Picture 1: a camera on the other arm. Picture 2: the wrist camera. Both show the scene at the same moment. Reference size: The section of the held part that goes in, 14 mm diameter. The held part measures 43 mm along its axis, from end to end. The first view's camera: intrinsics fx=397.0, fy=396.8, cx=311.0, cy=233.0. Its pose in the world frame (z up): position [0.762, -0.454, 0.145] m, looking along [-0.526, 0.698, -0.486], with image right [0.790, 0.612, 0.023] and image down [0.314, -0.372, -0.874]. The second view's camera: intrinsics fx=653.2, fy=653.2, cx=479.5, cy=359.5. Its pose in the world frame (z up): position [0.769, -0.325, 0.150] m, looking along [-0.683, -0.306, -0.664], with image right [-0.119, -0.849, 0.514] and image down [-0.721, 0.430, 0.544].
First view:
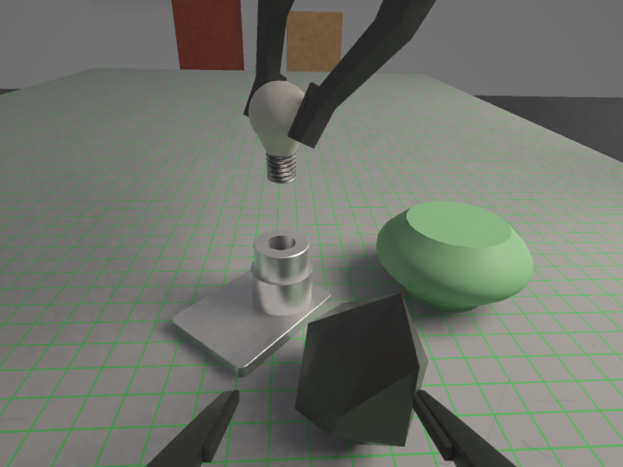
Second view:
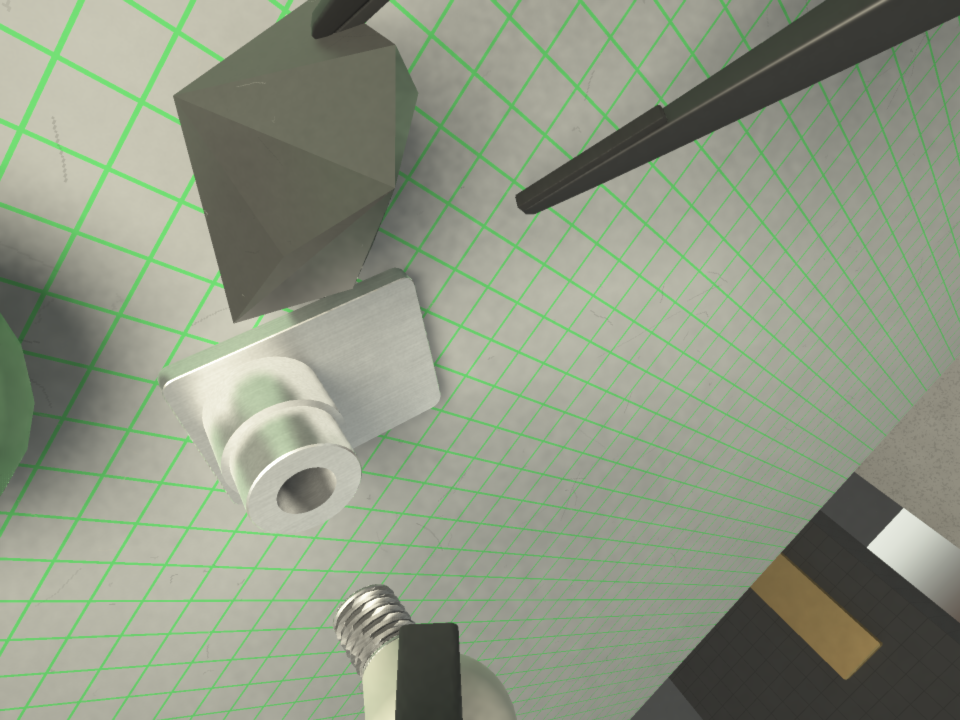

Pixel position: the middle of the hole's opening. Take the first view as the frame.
[281, 242]
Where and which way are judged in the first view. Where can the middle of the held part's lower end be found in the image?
[281, 177]
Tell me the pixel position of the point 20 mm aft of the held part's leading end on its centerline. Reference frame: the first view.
[280, 136]
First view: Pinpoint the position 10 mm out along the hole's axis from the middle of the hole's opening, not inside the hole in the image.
[281, 225]
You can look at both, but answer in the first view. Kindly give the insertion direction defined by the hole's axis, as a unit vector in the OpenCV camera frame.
[-0.02, 0.87, 0.49]
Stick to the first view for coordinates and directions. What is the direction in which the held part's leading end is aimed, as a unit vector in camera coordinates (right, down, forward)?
[-0.02, 0.82, 0.57]
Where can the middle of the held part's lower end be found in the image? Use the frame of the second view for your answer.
[362, 608]
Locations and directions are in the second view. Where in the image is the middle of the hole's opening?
[307, 490]
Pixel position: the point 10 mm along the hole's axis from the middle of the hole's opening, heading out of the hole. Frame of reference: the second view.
[321, 520]
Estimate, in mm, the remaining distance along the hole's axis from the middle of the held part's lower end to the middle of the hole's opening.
35.3 mm
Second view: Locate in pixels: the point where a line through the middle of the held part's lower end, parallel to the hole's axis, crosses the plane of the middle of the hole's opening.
[304, 491]
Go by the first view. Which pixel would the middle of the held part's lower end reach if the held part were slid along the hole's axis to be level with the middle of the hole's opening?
[282, 242]
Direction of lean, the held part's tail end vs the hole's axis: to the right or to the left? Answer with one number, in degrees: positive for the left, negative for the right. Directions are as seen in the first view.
1
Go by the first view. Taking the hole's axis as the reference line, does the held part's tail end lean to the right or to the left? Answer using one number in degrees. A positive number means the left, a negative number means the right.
1
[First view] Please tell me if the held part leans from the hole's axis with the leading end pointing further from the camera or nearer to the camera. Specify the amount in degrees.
6 degrees further
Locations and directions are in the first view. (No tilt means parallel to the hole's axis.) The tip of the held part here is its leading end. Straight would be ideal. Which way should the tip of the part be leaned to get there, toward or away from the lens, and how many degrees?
Toward the lens, 6°
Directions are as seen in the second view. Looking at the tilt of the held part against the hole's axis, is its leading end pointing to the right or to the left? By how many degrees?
5 degrees left
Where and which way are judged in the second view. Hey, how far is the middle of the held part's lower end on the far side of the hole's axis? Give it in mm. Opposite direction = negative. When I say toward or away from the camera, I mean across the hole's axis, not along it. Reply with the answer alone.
-0.3
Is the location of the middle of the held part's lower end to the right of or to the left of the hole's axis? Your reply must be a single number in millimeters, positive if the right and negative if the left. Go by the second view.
-0.7
